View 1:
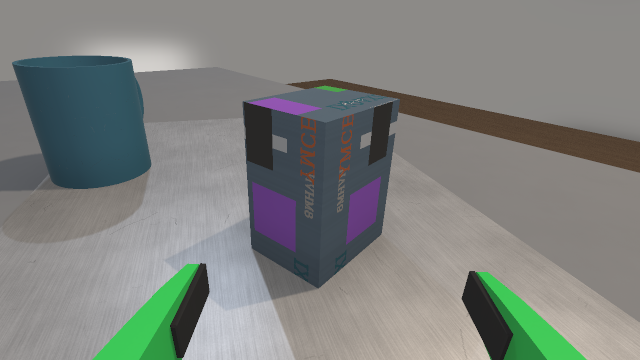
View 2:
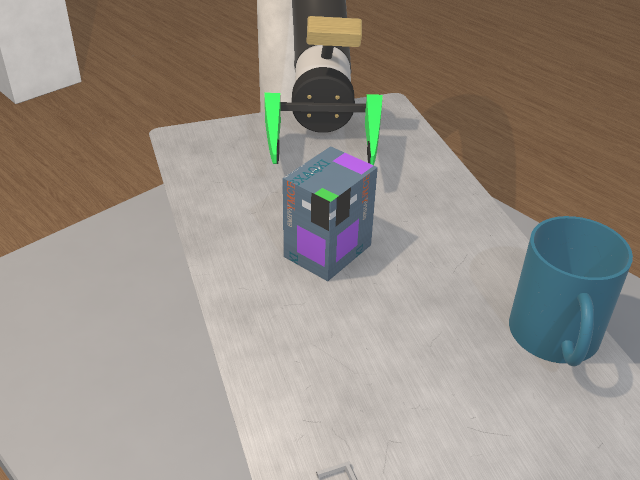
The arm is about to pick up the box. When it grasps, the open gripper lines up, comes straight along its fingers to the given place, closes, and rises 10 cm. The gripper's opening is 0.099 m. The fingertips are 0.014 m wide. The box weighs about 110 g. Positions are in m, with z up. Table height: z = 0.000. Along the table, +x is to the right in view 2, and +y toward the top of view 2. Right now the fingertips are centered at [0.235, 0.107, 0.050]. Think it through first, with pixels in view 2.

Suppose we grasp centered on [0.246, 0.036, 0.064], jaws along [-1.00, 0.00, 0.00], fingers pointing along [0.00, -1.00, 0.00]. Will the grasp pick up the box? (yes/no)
Open fingertips: [285, 186] and [383, 187]
Their height above the table: 0.064 m
Way in: clear.
The fingers overlap it by 0.022 m from their tips.
They meet a corner or a slope.
That's too steep for friction to hold.
Answer: no
